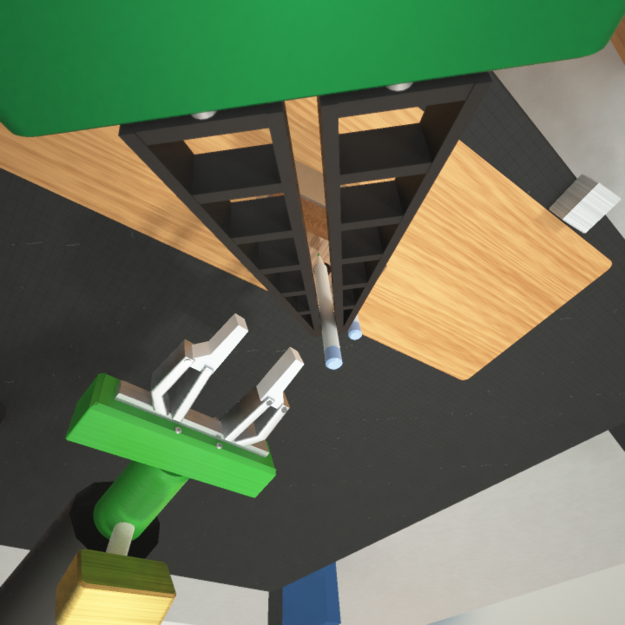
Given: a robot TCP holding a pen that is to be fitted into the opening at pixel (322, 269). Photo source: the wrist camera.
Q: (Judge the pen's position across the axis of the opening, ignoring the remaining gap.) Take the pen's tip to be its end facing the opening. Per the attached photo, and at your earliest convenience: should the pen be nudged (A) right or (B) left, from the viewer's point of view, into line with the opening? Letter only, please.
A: A
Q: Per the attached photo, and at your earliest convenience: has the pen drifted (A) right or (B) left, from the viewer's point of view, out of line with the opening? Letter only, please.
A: B
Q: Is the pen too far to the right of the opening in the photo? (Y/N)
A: N
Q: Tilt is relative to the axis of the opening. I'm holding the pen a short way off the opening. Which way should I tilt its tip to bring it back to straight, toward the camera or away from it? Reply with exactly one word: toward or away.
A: away
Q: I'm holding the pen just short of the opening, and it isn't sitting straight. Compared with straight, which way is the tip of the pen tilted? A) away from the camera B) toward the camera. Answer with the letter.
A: B
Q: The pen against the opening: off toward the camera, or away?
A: toward the camera
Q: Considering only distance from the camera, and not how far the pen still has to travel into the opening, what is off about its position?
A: It is too close to the camera
